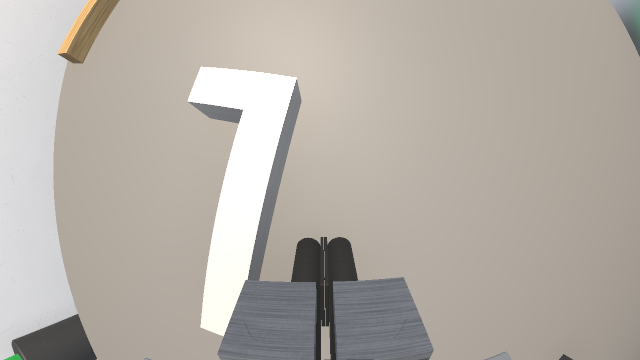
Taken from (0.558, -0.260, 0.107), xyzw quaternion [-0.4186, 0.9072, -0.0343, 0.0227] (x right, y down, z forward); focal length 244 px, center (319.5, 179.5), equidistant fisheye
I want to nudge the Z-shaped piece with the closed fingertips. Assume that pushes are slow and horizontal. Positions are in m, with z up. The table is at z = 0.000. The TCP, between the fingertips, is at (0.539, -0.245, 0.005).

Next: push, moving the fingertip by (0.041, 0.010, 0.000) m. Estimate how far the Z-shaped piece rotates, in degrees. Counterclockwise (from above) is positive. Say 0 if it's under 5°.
0
